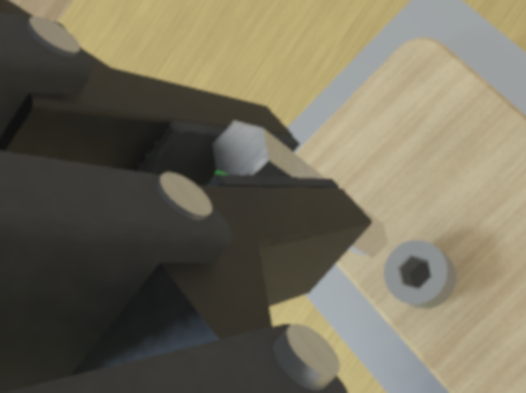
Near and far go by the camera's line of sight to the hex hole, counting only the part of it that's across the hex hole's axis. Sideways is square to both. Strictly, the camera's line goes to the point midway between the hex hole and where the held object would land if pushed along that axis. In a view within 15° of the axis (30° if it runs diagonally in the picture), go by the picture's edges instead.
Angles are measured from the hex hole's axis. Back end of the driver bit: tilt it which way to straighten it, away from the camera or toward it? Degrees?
Away from the camera, 6°

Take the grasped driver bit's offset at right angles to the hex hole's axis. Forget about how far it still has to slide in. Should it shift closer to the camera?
No

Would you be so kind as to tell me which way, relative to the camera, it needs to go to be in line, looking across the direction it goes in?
Away from the camera
